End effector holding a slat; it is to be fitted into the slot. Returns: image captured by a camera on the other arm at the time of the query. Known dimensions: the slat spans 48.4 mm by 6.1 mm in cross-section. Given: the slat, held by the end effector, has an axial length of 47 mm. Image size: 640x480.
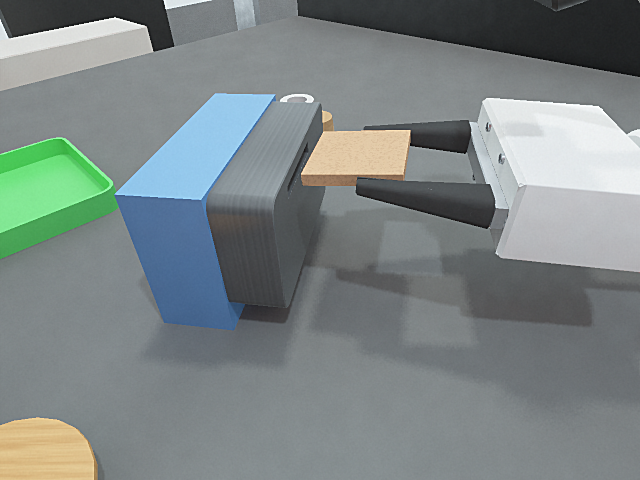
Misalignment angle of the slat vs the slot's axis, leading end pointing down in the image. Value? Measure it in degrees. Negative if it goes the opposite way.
3

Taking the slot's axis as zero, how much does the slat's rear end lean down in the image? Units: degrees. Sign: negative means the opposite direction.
-3

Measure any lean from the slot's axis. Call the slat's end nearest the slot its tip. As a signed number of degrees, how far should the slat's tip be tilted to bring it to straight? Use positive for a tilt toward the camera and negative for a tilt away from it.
+5°

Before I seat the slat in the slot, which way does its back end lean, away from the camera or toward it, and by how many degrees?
Toward the camera, by 5 degrees.

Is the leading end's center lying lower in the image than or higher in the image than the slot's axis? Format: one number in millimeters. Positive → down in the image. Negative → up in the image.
-6.3

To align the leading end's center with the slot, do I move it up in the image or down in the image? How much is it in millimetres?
Down, 6.3 mm

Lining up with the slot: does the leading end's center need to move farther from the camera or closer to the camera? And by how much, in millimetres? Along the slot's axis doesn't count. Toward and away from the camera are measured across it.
Unclear from this view: somewhere between 1.0 mm farther and 11.0 mm farther. I'd look again from closer, or from another side.

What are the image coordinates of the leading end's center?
(313, 156)

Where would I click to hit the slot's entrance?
(298, 168)

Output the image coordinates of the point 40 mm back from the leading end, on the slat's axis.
(392, 156)

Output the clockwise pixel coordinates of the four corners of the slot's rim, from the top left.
(307, 141), (308, 152), (288, 198), (287, 187)

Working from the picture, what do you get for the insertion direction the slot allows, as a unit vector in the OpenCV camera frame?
[-0.98, -0.07, 0.16]

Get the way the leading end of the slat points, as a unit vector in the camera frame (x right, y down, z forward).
[-0.97, -0.04, 0.25]

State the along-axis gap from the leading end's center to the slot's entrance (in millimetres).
8.3 mm

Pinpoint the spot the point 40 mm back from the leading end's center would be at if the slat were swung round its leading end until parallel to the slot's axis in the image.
(392, 159)

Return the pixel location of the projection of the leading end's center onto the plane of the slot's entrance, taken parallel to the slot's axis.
(297, 155)

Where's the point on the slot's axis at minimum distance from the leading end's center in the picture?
(314, 168)
